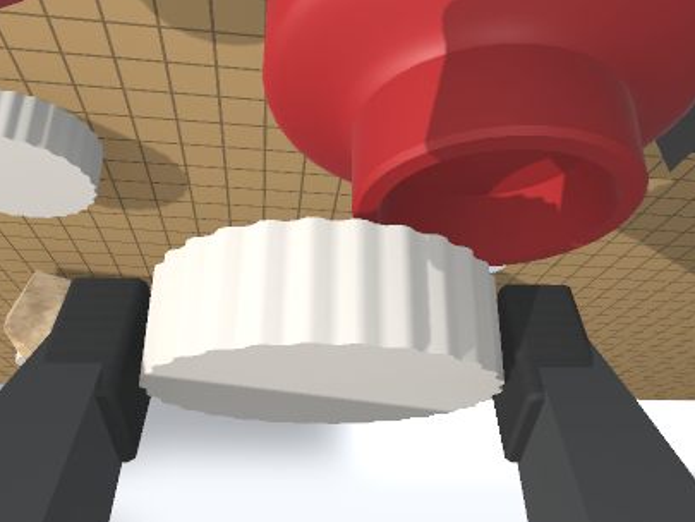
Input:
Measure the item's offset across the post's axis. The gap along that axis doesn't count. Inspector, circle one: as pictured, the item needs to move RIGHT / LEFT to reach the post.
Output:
Right

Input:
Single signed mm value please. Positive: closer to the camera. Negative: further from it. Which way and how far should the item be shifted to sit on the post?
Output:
5

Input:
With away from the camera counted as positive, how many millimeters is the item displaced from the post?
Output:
5 mm
